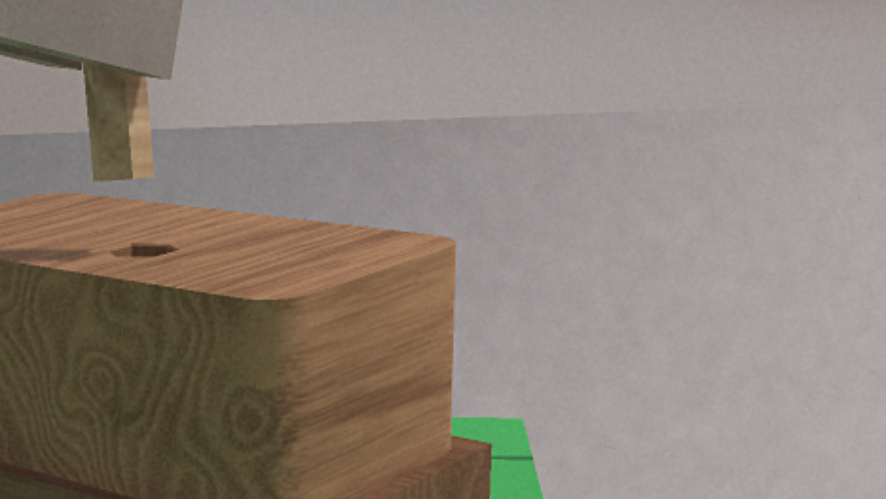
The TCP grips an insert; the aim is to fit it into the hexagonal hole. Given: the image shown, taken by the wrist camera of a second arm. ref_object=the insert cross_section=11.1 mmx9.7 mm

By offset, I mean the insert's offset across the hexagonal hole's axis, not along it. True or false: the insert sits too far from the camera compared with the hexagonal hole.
False
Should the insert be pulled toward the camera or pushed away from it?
pushed
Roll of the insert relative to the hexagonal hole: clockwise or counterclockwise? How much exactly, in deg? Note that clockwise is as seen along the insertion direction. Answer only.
0°
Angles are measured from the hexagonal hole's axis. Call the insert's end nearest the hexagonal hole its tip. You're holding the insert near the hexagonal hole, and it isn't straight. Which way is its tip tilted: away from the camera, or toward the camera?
toward
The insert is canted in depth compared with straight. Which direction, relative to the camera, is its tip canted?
Toward the camera
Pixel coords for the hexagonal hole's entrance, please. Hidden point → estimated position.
[142, 250]
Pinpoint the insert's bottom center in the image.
[123, 179]
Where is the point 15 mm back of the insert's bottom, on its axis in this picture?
[116, 92]
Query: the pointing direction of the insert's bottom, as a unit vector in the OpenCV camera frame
[0.08, 0.97, 0.24]
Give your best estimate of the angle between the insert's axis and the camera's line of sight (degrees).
89°
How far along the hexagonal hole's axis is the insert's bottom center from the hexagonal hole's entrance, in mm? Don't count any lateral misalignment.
13.3 mm
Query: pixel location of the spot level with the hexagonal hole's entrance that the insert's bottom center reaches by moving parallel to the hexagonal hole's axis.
[127, 253]
